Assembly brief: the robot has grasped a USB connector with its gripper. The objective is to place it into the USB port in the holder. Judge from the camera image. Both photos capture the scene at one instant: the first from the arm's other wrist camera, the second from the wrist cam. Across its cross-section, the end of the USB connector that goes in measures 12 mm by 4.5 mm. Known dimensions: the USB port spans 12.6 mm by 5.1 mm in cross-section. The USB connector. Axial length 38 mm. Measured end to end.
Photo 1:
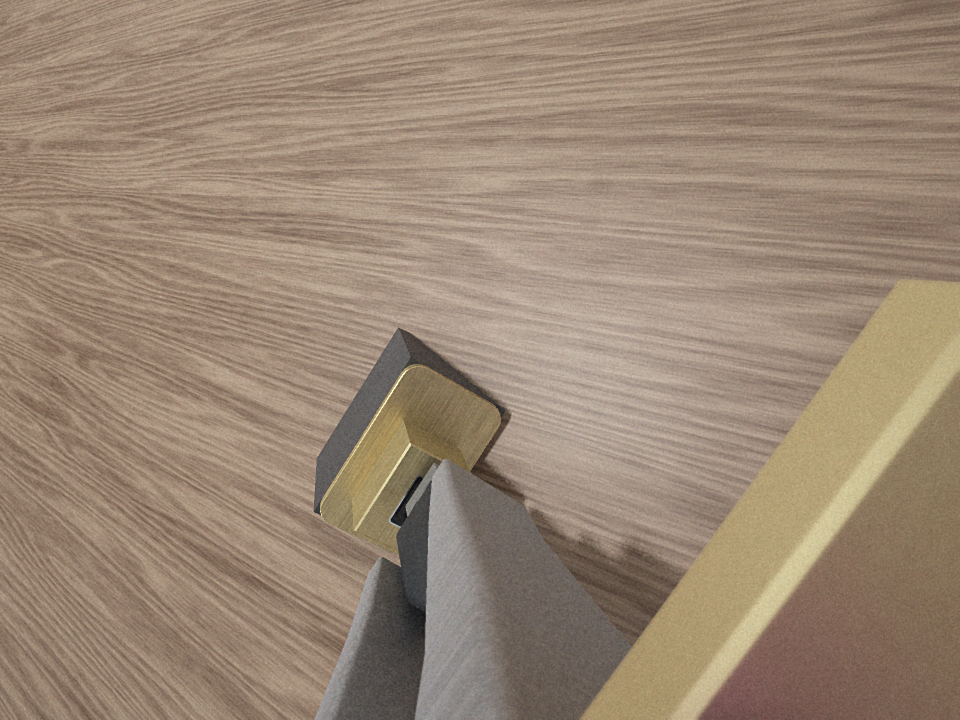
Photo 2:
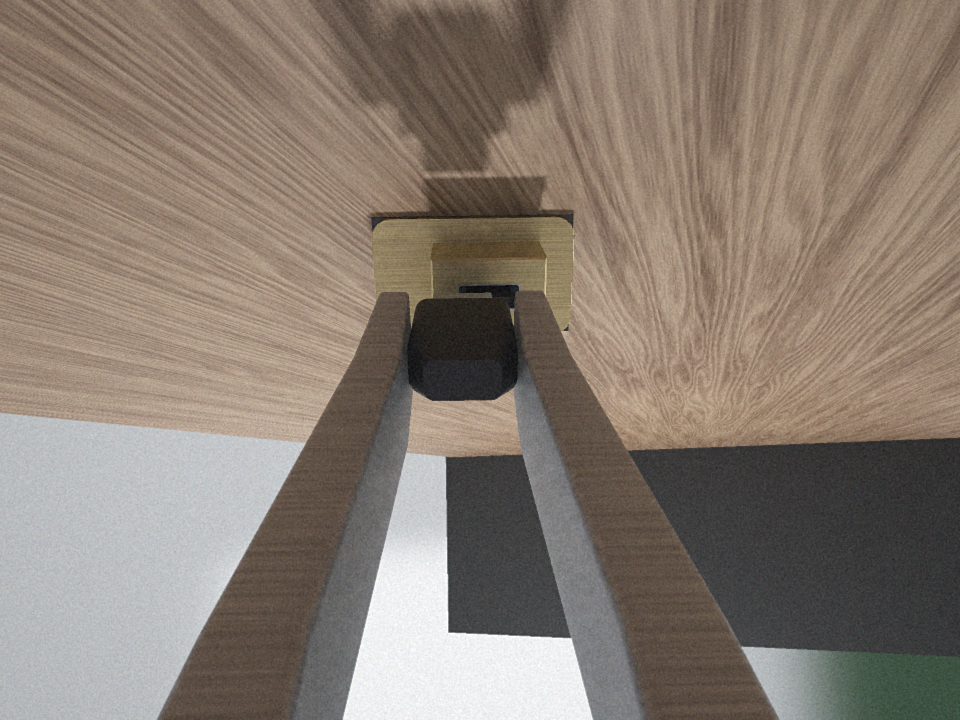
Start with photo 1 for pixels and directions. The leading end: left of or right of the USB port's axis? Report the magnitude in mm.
Right, 3.9 mm
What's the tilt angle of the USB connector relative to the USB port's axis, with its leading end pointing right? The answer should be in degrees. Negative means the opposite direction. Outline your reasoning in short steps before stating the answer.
Leading end at [427, 488]
10 mm back along its center line: [434, 510]
If it were straight, that would be at [434, 510]
The difference has a component of 0.1 px left
At about 4.88 px/mm, that's 0.1 / 4.88 = 0.0 mm
Its tail end leans asin(0.0 / 10) = 0° that way
So: 0
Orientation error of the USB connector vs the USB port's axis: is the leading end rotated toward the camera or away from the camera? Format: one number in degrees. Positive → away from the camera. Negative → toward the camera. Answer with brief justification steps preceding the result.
Leading end at [427, 488]
10 mm back along its center line: [434, 510]
If it were straight, that would be at [434, 510]
The difference has a component of 0.2 px toward the camera
At about 4.31 px/mm, that's 0.2 / 4.31 = 0.0 mm
Its tail end leans asin(0.0 / 10) = 0° that way
So: 0
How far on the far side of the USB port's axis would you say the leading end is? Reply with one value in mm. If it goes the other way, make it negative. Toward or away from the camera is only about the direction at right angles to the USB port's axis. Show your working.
Photo 1: leading end at [427, 488], USB port at [413, 503]
Photo 2: leading end at [462, 303], USB port at [489, 297]
Let g be the gap along the axis, d the offset away from photo 1's camera, and s the offset to the right in photo 1
s ≈ 3.9 mm
In photo 1 it looks -2.2 mm out along the axis: 0.47 g + 0.88 d - 0.02 s = -2.2
In photo 2 it looks 0.4 mm out along the axis: 0.3 g - 0.59 d - 0.75 s = 0.4
Solving: g = 3.1 mm, d = -4.1 mm
So: -4.1
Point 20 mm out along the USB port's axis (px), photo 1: [425, 550]
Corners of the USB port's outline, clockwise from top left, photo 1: [418, 475], [437, 485], [408, 530], [389, 521]
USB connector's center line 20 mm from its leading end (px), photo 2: [462, 337]
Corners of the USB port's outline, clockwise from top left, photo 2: [458, 285], [519, 284], [518, 308], [459, 309]
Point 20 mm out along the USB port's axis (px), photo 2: [493, 329]
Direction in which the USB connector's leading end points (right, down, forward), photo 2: [-0.03, -0.39, 0.92]
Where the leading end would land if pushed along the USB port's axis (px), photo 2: [462, 298]
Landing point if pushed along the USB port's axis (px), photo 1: [425, 482]
